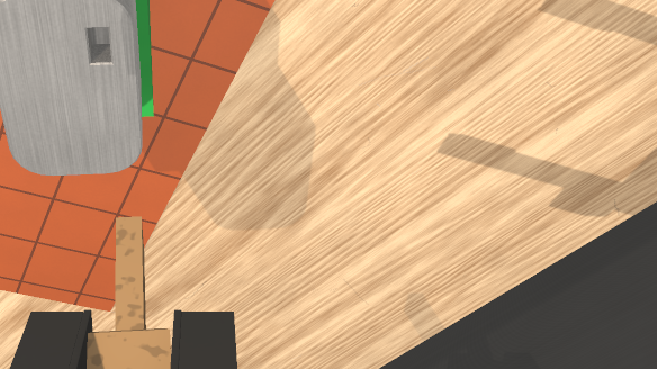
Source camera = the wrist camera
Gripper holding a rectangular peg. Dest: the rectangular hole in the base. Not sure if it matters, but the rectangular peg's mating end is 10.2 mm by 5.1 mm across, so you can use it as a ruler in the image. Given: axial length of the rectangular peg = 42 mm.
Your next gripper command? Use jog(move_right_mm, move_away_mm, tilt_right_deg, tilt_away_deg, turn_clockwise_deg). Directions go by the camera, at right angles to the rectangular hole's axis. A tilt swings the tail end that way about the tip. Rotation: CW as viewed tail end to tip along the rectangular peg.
jog(-7.4, 1.8, 0, 0, 0)

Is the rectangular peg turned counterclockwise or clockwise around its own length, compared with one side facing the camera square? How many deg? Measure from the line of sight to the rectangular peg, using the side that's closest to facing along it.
counterclockwise, 3°

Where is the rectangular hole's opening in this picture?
[99, 46]

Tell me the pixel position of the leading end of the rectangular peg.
[130, 234]

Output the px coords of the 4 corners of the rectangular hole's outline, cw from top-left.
[86, 29], [108, 28], [111, 63], [90, 63]

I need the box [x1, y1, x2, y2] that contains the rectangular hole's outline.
[86, 28, 111, 63]

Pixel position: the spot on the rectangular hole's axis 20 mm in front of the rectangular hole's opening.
[98, 95]

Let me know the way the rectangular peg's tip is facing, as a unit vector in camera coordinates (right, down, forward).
[-0.06, -0.75, 0.65]

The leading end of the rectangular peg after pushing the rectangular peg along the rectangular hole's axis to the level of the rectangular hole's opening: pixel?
[128, 41]
